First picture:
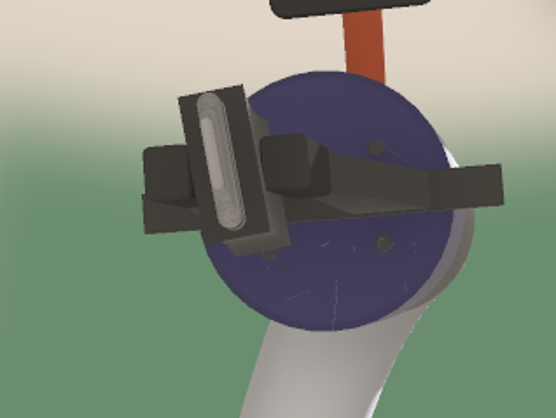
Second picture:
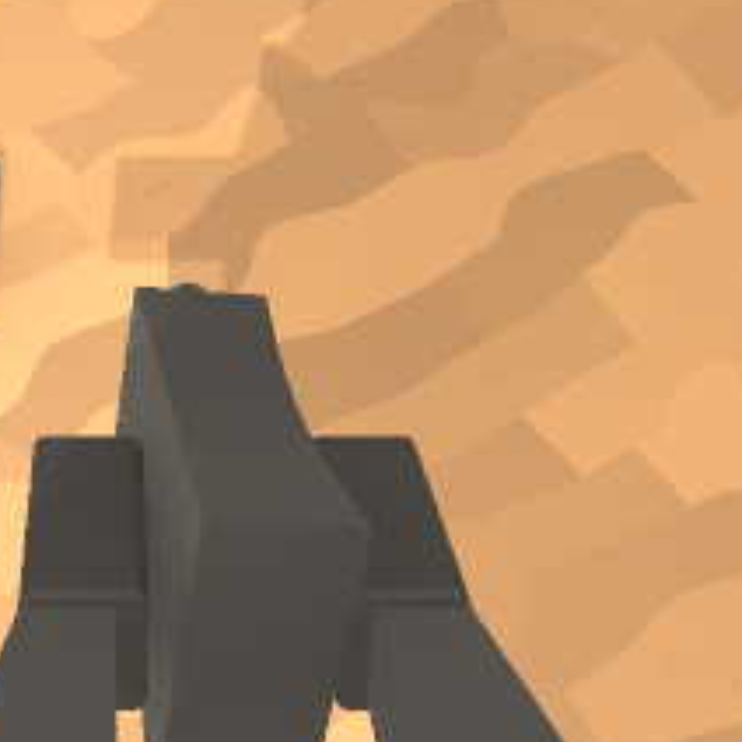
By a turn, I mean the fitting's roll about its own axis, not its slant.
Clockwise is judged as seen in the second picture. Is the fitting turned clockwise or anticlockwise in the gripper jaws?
Clockwise
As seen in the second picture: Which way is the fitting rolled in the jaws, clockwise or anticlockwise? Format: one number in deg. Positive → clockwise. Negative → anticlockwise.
7
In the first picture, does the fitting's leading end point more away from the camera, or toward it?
Toward
